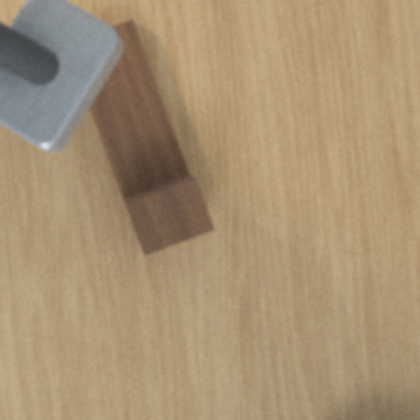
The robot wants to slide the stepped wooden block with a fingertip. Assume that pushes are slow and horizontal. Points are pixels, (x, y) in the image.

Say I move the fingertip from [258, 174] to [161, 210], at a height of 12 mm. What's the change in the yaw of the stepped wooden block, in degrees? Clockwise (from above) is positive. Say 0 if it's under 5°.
31
